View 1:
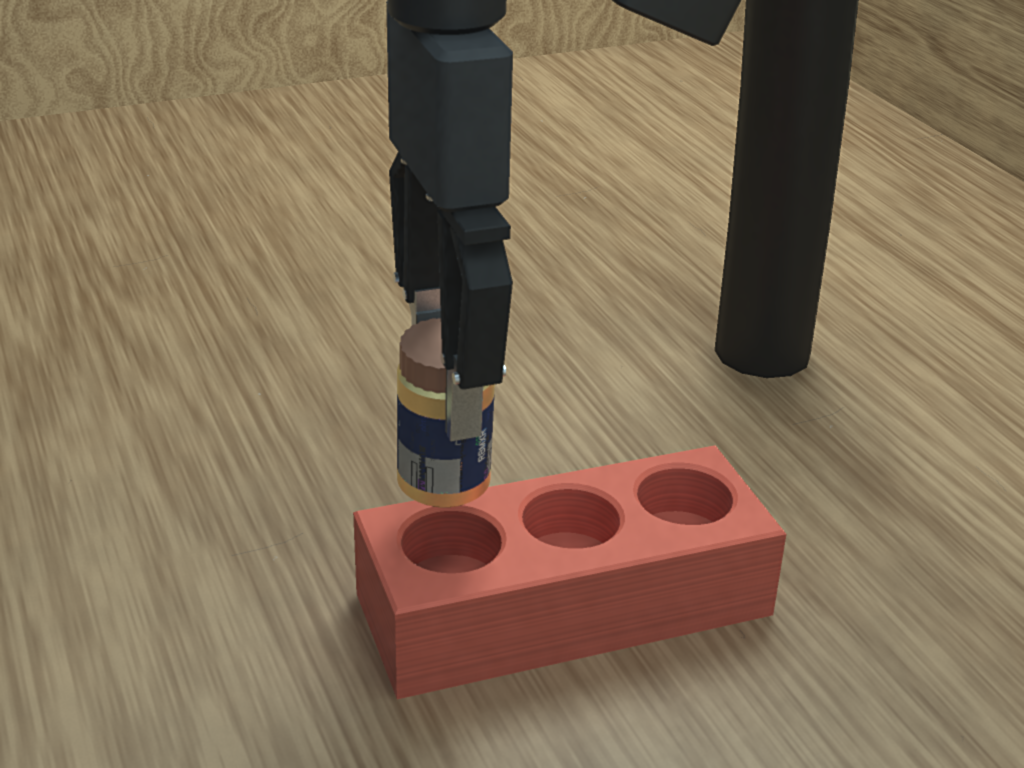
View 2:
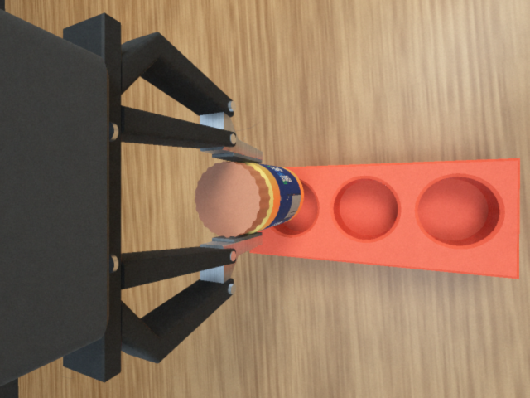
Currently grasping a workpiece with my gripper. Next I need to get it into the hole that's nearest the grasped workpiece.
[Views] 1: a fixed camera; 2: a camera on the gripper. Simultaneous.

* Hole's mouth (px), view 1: (451, 537)
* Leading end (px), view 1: (443, 480)
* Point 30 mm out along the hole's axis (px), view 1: (451, 482)
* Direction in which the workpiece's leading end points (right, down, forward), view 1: [-0.05, 0.82, 0.56]
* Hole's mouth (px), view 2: (289, 207)
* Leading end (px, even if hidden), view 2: (277, 195)
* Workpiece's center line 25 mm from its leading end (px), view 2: (263, 196)
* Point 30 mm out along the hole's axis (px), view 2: (275, 208)
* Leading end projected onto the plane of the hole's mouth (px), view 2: (288, 195)
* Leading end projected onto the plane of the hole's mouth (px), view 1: (443, 525)

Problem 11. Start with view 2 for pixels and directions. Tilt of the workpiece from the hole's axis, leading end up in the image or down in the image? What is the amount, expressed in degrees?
2° up

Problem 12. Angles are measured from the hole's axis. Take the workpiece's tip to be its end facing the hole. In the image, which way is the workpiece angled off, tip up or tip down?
Tip up

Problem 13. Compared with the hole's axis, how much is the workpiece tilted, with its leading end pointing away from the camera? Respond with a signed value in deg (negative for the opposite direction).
0

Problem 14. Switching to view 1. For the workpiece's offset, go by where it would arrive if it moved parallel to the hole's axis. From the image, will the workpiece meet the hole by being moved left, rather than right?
No
